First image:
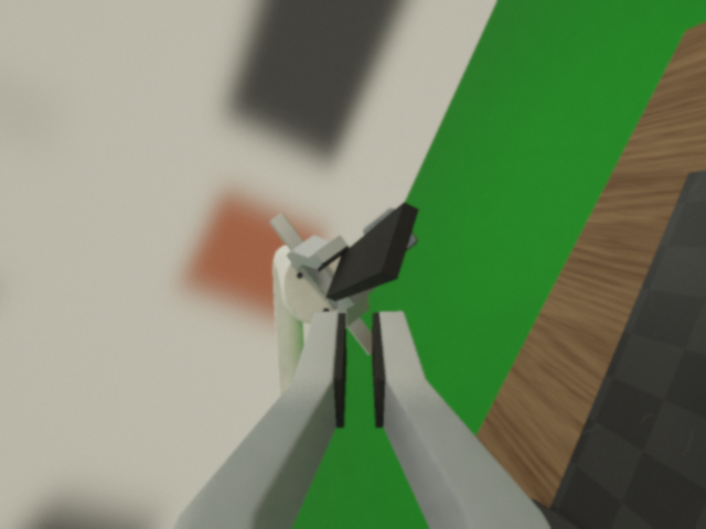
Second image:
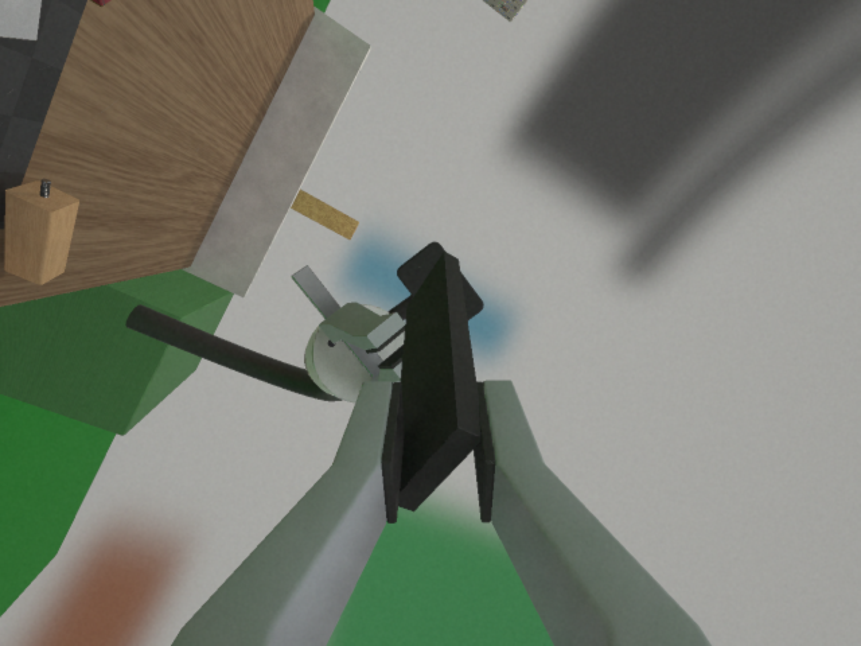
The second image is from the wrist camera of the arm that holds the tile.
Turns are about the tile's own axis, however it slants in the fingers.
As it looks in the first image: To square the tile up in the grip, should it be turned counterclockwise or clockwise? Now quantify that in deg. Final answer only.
32° clockwise
